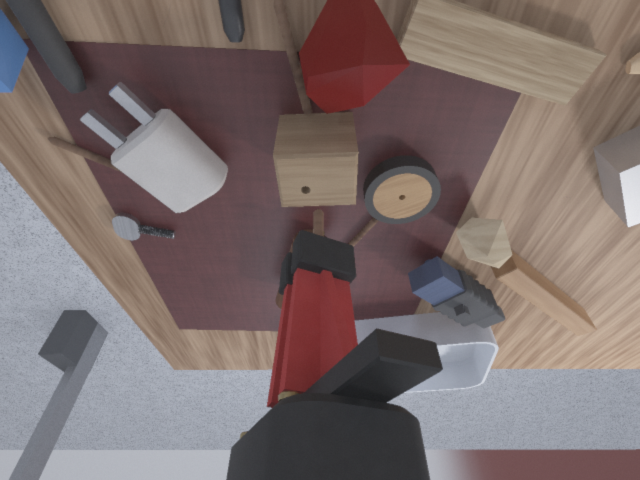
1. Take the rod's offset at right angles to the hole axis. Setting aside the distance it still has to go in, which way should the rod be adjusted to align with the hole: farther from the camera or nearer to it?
Nearer
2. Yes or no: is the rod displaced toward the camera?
No
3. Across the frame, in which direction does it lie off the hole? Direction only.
right
